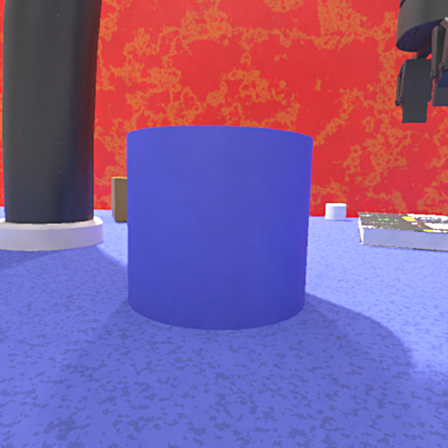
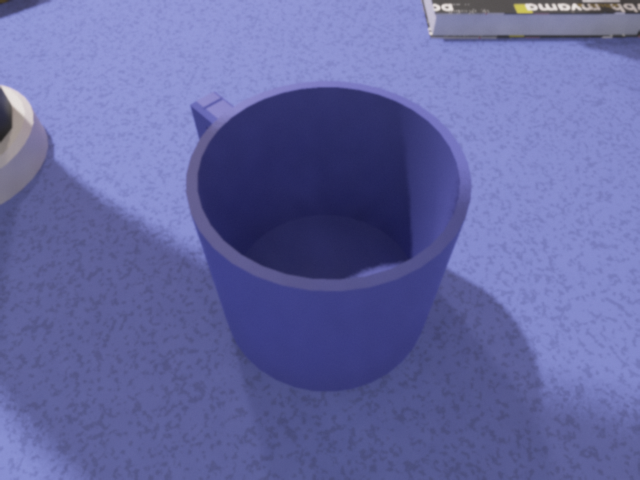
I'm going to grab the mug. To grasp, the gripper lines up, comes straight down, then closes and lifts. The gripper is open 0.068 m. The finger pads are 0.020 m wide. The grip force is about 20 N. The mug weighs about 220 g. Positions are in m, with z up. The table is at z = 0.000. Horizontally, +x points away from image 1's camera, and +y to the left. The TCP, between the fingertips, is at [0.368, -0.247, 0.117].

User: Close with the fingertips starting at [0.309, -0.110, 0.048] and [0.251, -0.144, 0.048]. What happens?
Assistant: The fingers miss it, and close on air.
